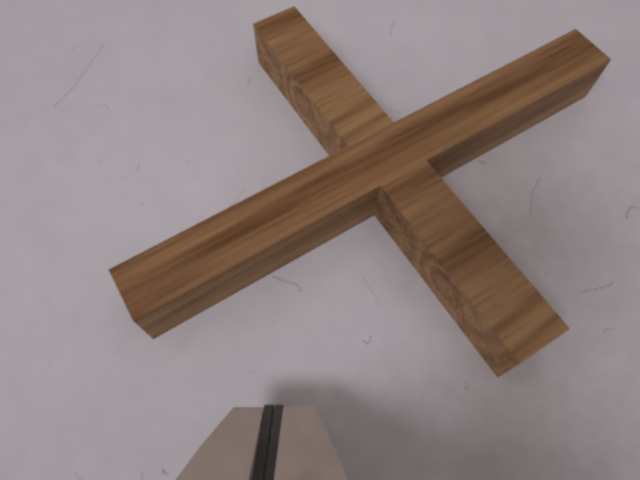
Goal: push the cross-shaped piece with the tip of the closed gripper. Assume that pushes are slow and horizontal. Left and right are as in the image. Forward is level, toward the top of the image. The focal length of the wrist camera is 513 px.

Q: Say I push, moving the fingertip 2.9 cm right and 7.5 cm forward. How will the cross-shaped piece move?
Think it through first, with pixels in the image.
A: The push goes from [274, 434] to [381, 166].
In the image, it goes mostly up.
The center of mass is at [383, 169]. Projected to the push's height, it's at [385, 162].
The push's line passes through the center of mass.
Pushing up, through the center of mass, slides it with almost no turn.
Answer: It slides along with almost no turn.

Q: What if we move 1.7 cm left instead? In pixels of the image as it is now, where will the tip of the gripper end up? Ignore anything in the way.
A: [202, 434]

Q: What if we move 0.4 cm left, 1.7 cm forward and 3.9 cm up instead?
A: [238, 312]

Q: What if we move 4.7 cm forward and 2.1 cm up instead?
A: [275, 216]

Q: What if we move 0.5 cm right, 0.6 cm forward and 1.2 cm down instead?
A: [296, 413]
